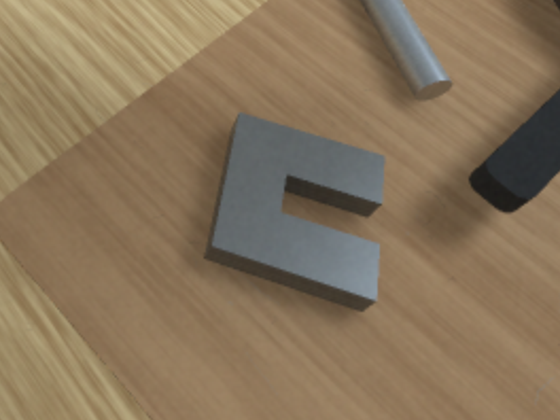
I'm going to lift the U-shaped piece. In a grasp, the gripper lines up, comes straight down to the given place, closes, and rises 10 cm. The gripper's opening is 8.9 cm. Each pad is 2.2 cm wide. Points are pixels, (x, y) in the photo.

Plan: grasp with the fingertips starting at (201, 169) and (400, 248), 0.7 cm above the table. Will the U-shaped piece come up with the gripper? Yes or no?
Yes
